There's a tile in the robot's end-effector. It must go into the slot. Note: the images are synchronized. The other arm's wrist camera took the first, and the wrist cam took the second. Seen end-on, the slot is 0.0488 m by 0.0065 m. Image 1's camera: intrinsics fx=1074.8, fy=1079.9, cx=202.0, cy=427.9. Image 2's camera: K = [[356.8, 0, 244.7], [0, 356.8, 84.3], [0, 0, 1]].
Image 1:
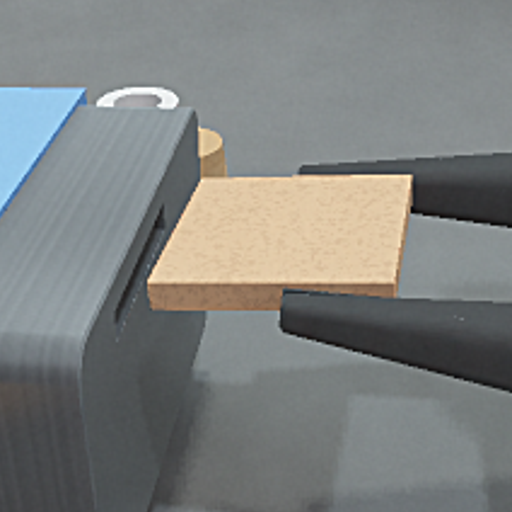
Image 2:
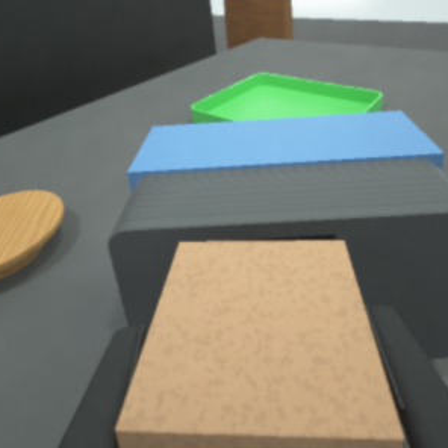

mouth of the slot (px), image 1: [142, 267]
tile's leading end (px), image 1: [177, 239]
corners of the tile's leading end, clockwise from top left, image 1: [201, 178], [204, 203], [150, 309], [146, 282]
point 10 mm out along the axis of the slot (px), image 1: [187, 269]
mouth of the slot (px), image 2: [260, 247]
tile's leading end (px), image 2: [260, 249]
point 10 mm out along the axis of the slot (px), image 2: [261, 272]
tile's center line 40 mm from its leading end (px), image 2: [257, 399]
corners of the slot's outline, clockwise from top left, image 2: [185, 243], [335, 235], [335, 251], [187, 258]
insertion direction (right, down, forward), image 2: [0.01, -0.33, 0.94]
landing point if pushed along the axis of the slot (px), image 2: [260, 229]
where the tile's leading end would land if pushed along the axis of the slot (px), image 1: [139, 237]
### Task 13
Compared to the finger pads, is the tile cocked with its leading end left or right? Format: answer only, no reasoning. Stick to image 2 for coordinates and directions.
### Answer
right
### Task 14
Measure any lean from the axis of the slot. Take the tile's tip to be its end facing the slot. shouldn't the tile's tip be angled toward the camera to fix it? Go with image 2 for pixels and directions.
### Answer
yes
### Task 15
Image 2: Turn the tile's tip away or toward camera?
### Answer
toward
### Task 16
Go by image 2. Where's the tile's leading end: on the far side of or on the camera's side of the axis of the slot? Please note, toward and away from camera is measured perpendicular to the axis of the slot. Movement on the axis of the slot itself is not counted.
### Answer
camera's side
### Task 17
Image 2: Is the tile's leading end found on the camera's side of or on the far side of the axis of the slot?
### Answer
camera's side
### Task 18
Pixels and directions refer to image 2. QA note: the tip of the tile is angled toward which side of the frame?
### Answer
Right
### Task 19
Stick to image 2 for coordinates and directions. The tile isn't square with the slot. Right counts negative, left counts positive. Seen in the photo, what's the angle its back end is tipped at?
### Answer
2.8°
